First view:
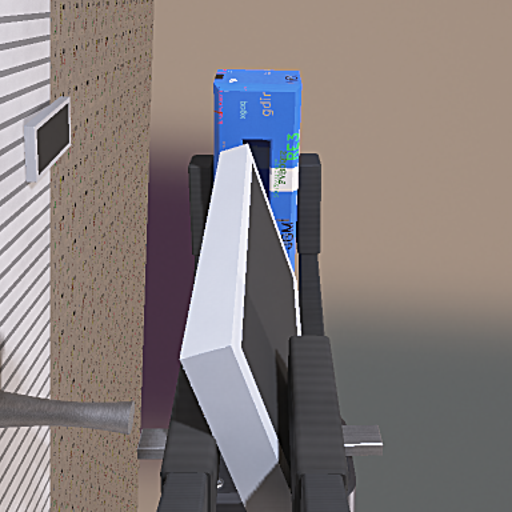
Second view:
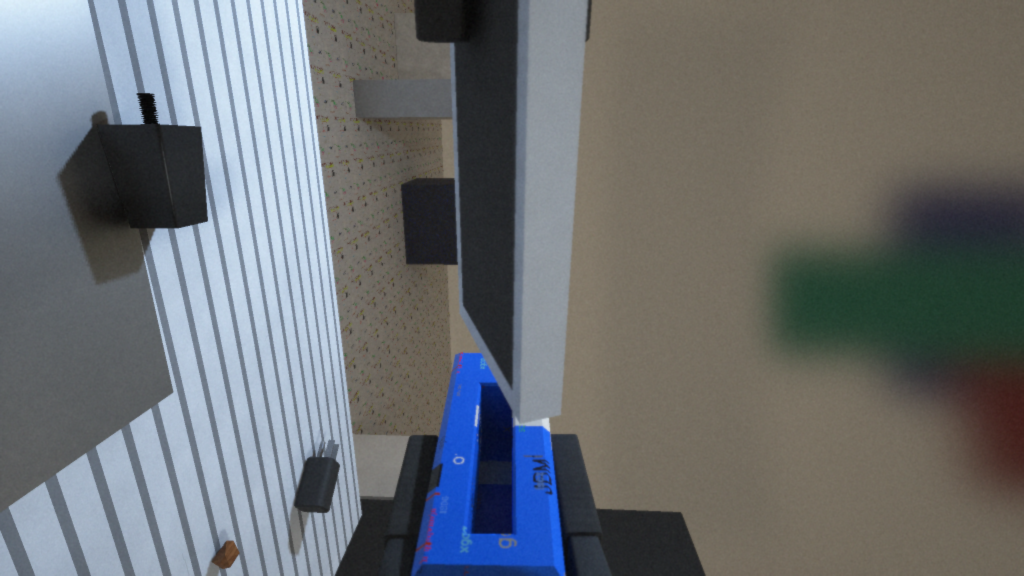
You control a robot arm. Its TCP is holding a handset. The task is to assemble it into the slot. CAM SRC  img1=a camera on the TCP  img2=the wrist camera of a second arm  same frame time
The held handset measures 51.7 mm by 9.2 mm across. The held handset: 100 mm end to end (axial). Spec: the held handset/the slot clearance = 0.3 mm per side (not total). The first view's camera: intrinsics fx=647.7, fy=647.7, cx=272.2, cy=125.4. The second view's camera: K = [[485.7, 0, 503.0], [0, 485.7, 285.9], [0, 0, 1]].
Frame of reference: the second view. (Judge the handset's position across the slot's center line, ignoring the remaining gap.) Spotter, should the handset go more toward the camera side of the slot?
Yes

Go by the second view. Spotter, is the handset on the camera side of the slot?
No

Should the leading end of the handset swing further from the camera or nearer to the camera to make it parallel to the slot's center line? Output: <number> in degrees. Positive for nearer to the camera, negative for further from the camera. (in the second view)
0

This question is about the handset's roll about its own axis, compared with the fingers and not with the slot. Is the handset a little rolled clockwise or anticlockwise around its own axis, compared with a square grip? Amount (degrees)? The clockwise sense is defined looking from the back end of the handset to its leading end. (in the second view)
19 deg anticlockwise

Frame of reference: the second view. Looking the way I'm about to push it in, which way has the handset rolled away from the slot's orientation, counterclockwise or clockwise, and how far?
Counterclockwise, 19°.

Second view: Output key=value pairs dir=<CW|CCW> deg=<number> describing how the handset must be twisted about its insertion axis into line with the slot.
dir=CW deg=19
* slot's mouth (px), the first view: x=255, y=209
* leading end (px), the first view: x=259, y=218
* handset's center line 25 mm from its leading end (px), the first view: x=259, y=257
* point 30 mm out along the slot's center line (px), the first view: x=253, y=250
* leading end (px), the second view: x=501, y=355
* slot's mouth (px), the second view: x=493, y=443
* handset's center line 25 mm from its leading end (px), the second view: x=501, y=263
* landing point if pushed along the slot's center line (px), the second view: x=501, y=425
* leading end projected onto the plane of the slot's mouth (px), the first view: x=260, y=191
